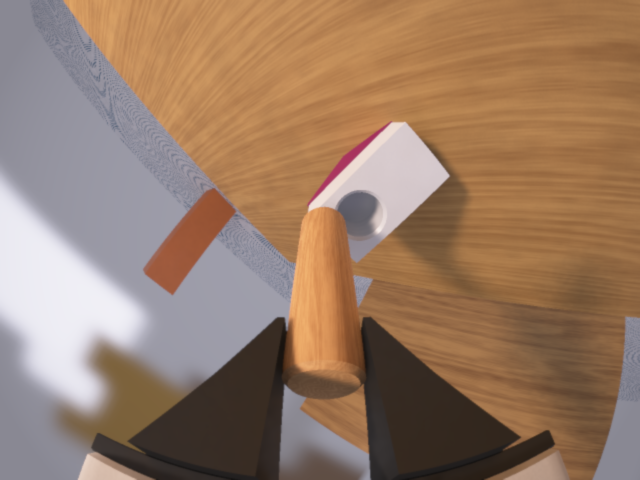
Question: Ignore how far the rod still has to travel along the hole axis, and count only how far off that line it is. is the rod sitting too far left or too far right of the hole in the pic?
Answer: too far left

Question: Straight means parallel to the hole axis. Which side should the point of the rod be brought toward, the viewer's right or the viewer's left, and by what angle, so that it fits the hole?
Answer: The viewer's left, 2°

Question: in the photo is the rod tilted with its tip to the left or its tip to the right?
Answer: right

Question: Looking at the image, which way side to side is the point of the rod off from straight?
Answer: Right

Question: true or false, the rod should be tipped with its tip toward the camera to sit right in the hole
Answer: false
